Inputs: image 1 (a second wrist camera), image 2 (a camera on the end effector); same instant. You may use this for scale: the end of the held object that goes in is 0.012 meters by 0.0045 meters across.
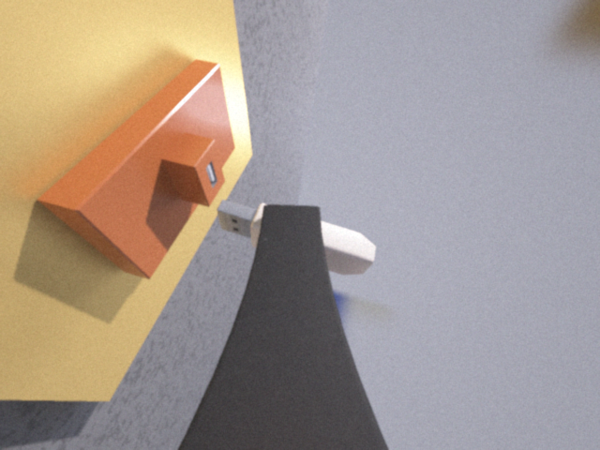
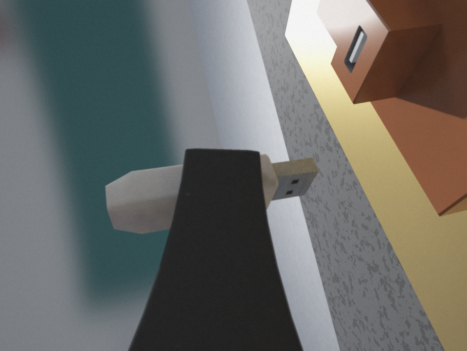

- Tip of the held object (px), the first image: (221, 214)
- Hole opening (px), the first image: (212, 174)
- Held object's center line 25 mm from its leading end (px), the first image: (293, 237)
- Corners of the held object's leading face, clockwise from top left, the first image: (222, 198), (226, 219), (221, 229), (216, 209)
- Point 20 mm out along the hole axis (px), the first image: (254, 185)
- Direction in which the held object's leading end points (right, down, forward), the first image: [-0.95, -0.30, 0.03]
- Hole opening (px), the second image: (354, 50)
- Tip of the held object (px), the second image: (308, 176)
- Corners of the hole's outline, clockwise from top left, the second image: (359, 23), (367, 36), (350, 74), (343, 61)
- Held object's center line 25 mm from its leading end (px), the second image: (217, 191)
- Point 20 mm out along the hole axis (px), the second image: (287, 59)
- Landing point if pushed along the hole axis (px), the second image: (378, 162)
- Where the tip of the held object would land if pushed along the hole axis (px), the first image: (164, 199)

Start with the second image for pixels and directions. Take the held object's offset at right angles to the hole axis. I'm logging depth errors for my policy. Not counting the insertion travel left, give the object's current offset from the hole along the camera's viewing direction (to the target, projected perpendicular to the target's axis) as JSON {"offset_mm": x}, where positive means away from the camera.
{"offset_mm": -5.0}

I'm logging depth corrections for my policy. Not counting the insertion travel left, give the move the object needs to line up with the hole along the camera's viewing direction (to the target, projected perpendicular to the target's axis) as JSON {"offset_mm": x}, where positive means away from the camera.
{"offset_mm": 5.0}

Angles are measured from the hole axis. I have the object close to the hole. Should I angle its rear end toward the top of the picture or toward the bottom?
Bottom

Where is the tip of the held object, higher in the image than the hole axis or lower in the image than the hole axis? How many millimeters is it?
Lower, 31.5 mm

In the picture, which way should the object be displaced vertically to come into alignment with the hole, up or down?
Up

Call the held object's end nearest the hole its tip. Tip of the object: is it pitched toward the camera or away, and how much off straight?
Away, 4°

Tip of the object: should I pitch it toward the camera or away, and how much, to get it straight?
Toward, 4°

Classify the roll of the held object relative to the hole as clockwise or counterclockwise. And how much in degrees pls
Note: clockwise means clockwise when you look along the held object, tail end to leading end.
Counterclockwise, 2°
